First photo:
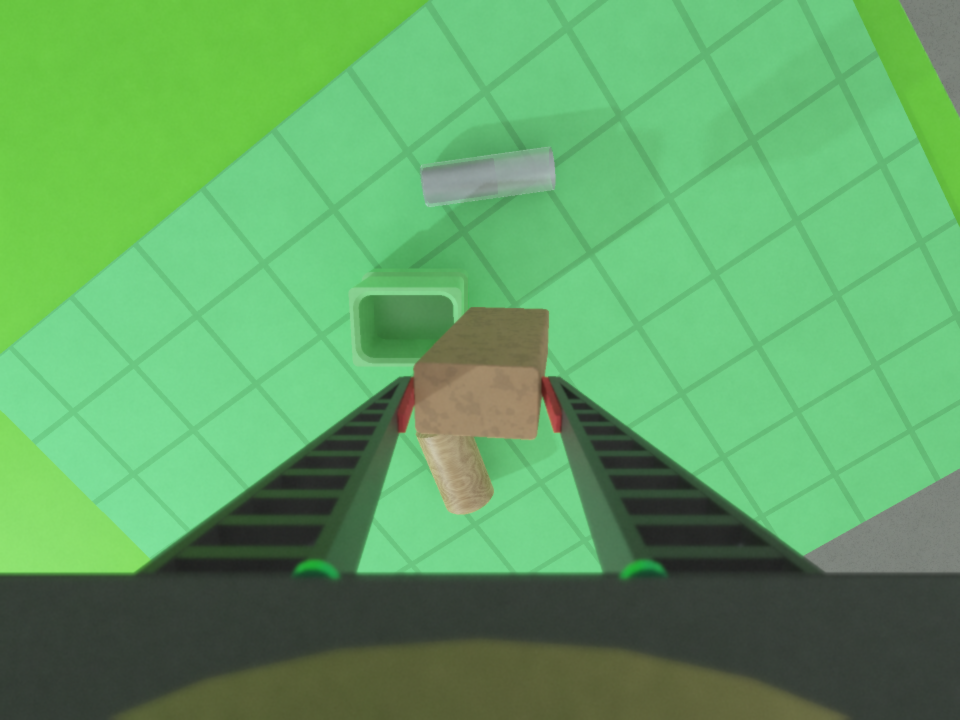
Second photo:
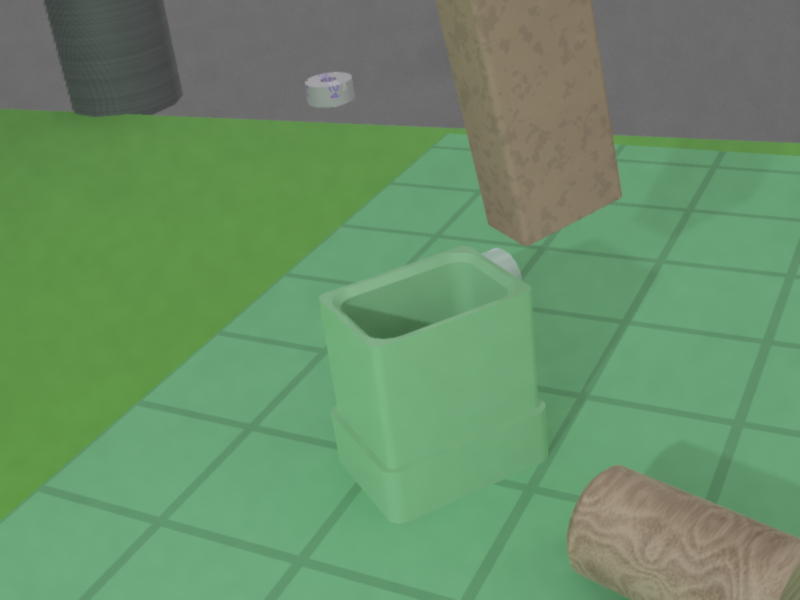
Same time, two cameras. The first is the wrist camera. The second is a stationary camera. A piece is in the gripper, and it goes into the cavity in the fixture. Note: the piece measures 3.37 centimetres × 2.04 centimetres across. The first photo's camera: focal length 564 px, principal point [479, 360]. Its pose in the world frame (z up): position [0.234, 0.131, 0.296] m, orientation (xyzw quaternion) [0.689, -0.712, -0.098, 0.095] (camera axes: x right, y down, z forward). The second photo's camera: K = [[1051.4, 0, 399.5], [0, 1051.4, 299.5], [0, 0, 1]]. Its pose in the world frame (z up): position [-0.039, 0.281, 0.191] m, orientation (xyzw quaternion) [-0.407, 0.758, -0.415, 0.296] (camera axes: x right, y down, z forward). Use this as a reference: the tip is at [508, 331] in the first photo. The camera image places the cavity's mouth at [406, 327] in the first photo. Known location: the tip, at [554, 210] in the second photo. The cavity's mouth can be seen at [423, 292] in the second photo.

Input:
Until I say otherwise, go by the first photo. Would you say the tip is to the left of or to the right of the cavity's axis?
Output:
right
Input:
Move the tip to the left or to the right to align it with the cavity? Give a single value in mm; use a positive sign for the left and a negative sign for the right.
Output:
44
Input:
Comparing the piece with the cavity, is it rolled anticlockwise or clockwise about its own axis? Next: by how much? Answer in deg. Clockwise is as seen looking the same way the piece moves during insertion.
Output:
0°
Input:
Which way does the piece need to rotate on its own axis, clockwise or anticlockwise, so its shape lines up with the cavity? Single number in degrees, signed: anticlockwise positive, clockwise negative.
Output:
0
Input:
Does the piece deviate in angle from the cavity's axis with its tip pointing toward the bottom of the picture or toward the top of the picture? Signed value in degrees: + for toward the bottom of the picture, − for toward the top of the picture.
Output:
1
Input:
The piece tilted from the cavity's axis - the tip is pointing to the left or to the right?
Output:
right
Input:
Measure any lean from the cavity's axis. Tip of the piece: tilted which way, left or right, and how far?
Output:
9° to the right
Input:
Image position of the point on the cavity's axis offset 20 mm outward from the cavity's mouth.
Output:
[400, 338]
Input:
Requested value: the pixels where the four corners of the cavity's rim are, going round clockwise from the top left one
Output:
[356, 295], [453, 295], [454, 359], [360, 359]
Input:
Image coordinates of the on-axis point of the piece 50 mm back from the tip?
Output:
[493, 363]
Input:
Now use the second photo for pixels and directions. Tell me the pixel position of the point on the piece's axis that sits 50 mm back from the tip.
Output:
[521, 42]
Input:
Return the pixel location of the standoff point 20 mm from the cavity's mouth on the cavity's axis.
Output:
[415, 226]
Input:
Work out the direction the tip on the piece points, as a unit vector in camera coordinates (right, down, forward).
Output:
[0.25, 0.82, 0.52]
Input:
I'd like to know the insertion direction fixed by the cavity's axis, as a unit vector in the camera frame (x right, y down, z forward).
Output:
[0.11, 0.87, 0.48]
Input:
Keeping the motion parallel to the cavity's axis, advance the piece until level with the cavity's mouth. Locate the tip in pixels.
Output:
[556, 244]
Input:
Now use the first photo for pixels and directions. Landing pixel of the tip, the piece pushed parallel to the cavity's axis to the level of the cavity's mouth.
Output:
[506, 326]
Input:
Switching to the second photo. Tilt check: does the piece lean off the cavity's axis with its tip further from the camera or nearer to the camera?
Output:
further
